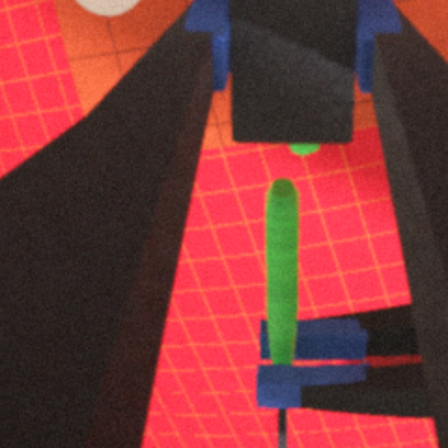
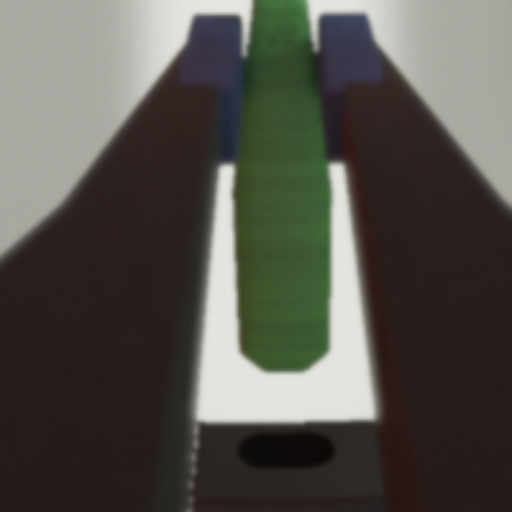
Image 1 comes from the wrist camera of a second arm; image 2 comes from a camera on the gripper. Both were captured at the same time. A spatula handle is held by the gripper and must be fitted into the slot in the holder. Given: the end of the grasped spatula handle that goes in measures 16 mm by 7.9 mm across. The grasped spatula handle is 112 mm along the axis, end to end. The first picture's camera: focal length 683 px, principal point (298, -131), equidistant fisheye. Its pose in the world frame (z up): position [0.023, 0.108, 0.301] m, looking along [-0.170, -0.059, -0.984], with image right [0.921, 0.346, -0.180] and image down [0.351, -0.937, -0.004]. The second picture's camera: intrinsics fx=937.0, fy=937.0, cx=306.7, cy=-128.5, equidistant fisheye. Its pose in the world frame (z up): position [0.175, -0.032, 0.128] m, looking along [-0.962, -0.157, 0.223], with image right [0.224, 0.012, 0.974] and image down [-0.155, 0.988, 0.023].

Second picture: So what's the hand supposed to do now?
It's lined up and straight, so push it straight in.
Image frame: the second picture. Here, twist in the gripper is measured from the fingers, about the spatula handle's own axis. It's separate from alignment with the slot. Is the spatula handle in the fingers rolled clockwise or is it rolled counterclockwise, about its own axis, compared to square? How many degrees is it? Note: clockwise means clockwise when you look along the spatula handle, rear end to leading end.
0 degrees
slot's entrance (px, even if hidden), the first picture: (282, 102)
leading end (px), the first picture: (282, 187)
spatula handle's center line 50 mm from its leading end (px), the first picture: (282, 341)
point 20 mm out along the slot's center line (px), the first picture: (282, 180)
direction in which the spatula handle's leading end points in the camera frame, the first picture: [0.01, -1.00, -0.06]
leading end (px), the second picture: (284, 365)
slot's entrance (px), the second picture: (286, 449)
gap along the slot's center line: 22.0 mm
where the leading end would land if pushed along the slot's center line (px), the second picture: (286, 449)
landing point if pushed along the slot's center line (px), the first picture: (282, 102)
